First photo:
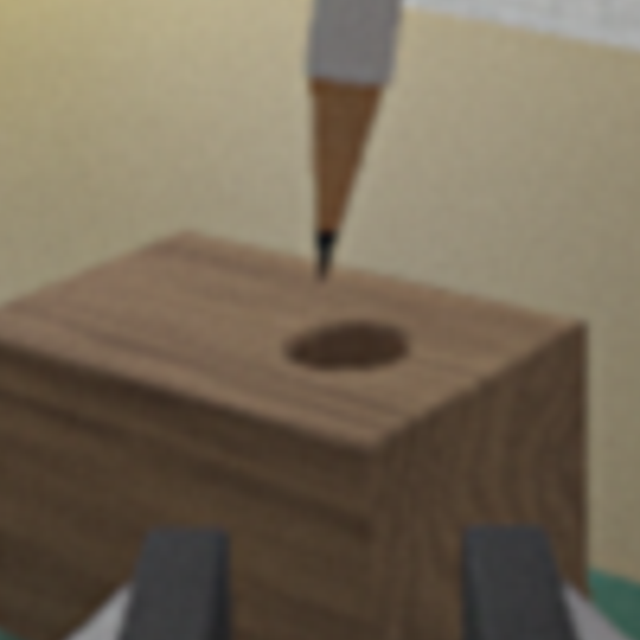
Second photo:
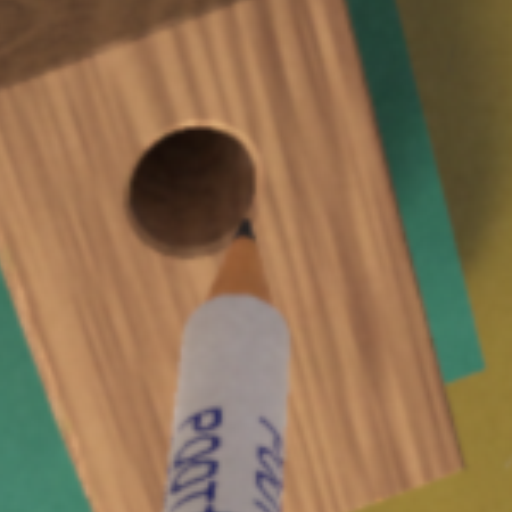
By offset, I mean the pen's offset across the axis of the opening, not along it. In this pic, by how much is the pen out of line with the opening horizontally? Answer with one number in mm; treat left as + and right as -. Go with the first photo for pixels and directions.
+2.7 mm

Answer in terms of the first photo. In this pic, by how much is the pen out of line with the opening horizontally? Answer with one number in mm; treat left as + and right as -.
+2.7 mm

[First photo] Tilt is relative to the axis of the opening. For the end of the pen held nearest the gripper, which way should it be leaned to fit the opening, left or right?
left

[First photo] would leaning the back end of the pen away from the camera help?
no

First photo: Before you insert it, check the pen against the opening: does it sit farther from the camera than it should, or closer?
Closer

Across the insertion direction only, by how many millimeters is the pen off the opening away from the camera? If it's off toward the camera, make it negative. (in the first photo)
-1.6 mm

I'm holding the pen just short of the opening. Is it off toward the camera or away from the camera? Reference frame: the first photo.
It's off toward the camera.
